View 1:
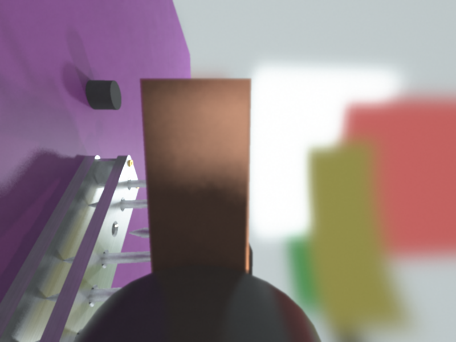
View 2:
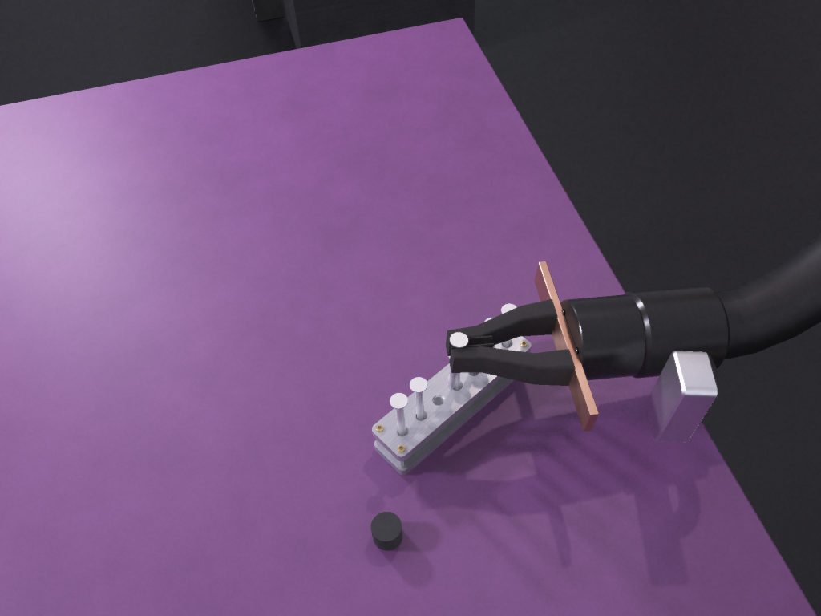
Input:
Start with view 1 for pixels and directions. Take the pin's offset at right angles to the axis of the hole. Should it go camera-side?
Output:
No.
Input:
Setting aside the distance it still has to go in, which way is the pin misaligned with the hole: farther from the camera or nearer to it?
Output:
Nearer
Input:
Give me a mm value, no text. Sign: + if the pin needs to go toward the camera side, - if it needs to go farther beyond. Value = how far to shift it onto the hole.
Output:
-8.4
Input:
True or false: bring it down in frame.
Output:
False
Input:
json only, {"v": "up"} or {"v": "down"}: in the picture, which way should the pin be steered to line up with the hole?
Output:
{"v": "up"}
